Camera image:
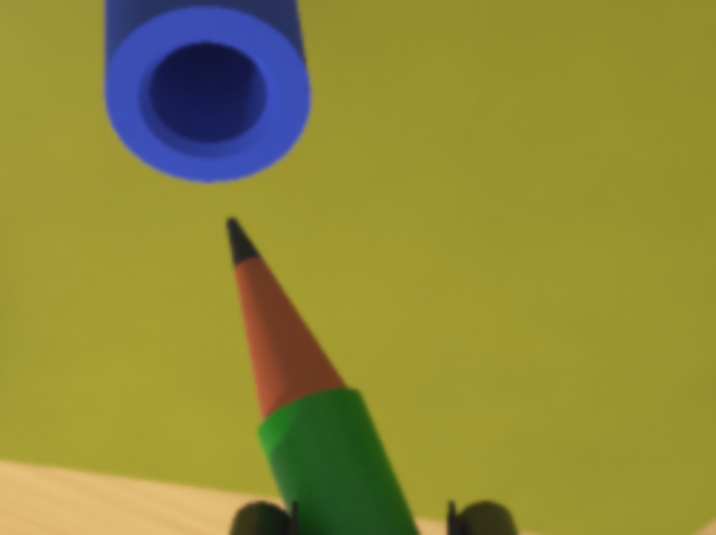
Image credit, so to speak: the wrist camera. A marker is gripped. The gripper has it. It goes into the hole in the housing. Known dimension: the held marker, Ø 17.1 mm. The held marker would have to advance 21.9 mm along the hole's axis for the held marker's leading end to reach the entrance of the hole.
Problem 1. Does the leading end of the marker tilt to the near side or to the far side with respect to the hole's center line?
Near side
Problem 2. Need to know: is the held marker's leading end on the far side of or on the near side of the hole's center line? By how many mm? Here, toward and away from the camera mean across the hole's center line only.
5.2 mm to the far side
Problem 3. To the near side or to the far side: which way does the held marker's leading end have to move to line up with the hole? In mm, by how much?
5.2 mm to the near side
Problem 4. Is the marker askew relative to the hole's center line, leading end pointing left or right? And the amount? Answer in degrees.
15 deg left
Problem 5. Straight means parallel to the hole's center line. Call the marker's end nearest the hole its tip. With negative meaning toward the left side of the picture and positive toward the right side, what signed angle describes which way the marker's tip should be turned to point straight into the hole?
+15°
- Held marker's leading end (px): (230, 220)
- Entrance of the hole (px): (209, 102)
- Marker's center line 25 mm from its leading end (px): (285, 354)
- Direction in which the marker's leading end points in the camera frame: [-0.36, -0.90, 0.24]
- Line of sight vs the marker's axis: 58 deg
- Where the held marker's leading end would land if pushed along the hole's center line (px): (222, 128)
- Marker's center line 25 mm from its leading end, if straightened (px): (241, 341)
